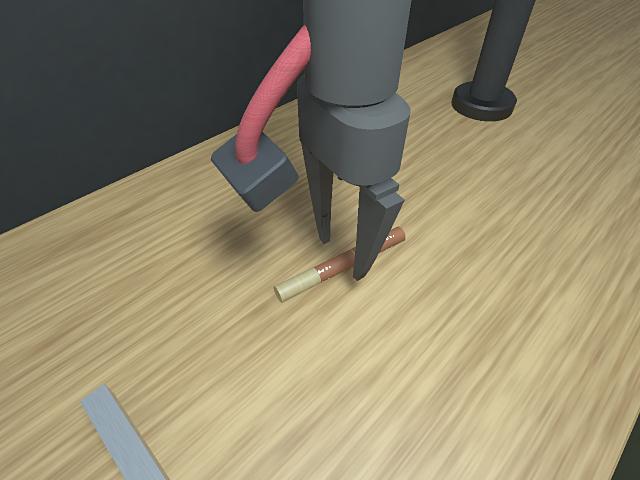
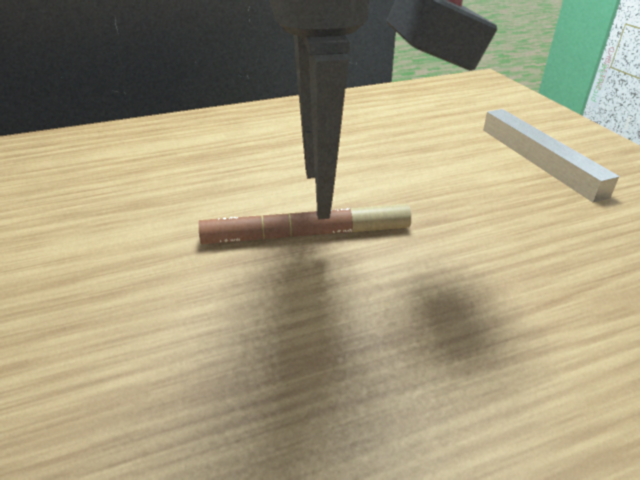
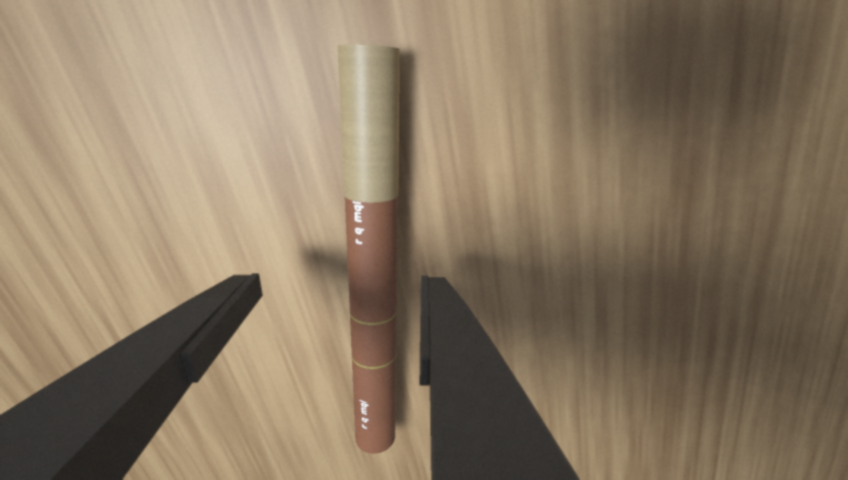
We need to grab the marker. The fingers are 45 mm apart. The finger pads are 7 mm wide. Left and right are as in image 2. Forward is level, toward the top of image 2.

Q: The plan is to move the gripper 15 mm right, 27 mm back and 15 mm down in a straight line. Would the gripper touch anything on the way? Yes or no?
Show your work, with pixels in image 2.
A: Path of the gripper's tip: [317, 195] to [339, 238]
Height above the table: 25 mm to 10 mm
After 28 mm, a finger hits the marker at [324, 211].
Answer: Yes
